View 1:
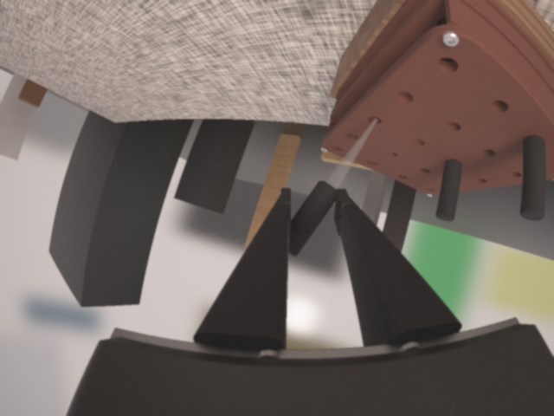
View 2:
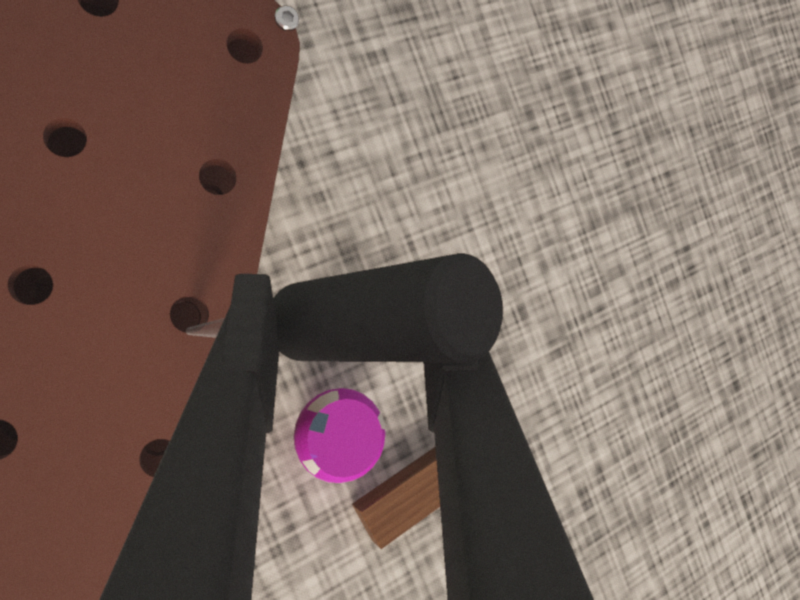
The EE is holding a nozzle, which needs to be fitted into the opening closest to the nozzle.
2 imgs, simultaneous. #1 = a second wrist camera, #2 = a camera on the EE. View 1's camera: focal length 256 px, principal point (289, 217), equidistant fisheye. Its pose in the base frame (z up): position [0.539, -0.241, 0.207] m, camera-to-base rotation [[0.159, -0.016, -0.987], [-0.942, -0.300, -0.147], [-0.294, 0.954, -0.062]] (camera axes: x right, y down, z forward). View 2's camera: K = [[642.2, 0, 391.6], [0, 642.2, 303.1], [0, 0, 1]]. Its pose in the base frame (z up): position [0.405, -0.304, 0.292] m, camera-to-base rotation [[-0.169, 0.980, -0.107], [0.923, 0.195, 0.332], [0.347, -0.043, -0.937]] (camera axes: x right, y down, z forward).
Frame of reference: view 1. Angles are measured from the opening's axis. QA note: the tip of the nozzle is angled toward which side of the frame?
Right
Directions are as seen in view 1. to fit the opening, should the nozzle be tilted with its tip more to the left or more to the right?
left
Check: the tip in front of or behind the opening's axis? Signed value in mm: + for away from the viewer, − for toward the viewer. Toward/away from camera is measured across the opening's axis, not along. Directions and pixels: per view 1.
-4.2
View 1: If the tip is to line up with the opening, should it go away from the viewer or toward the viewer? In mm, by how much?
away, 4.2 mm
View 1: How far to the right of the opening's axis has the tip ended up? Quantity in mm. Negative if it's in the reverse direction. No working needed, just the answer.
0.9
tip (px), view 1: (376, 119)
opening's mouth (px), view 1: (374, 120)
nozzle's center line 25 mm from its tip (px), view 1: (356, 148)
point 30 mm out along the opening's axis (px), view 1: (365, 161)
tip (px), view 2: (189, 331)
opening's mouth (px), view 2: (189, 314)
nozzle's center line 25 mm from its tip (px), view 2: (231, 327)
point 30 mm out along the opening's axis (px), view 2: (196, 310)
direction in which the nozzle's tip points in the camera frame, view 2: [-0.62, 0.07, 0.78]
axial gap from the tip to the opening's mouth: 1.4 mm
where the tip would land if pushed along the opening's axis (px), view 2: (189, 331)
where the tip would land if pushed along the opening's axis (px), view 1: (376, 117)
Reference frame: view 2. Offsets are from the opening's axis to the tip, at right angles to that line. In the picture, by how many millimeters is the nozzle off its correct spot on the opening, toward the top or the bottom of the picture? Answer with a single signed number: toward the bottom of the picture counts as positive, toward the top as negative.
+4.3 mm
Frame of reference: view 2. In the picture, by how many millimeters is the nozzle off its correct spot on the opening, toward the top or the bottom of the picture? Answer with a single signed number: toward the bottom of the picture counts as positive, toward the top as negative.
+4.3 mm
